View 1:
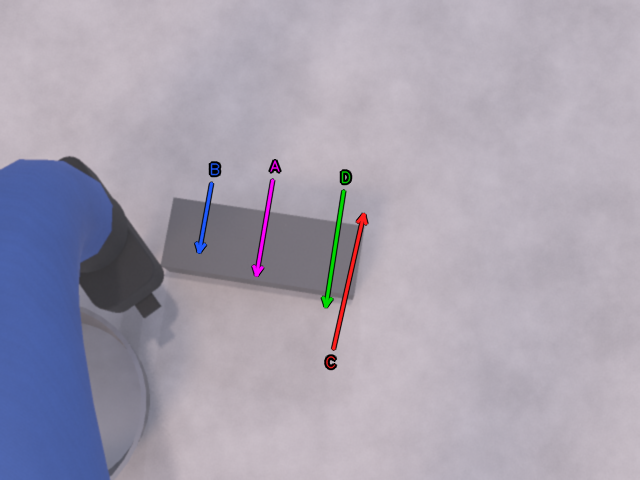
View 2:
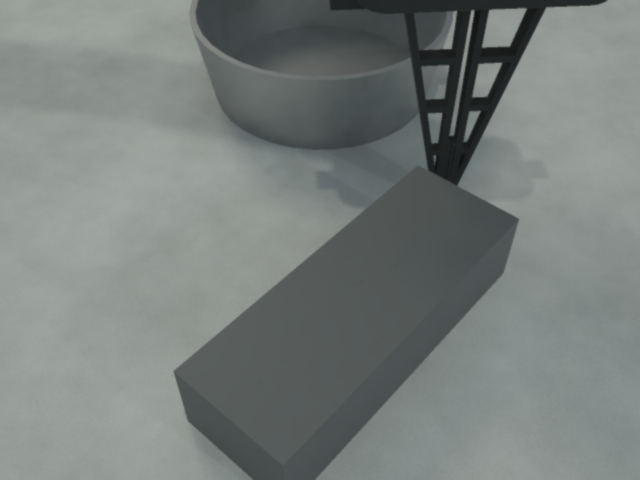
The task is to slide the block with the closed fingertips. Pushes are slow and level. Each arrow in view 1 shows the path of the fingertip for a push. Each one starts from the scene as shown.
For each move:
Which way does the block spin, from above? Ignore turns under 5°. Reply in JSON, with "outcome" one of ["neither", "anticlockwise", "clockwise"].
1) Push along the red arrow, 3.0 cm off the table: {"outcome": "anticlockwise"}
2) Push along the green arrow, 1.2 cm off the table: {"outcome": "clockwise"}
